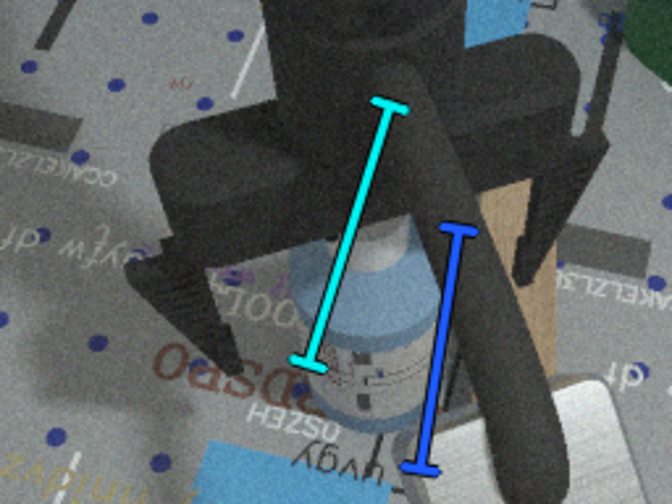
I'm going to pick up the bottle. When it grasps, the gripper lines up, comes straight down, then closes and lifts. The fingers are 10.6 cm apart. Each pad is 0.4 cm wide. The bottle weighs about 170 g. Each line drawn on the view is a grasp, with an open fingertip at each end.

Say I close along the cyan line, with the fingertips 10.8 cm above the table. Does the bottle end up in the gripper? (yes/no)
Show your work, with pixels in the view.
Open fingertips: (308, 363) and (390, 105)
Way in: clear.
The fingers overlap it by 0.9 cm from their tips.
Width at the pads: 2.7 cm
Once gripped, the pads press on it about 5° from head-on.
Weight: about 170 g
Center of mass: (372, 313), 0.4 cm horizontally from the middle of where it's gripped
The pads can hold that.
Answer: yes
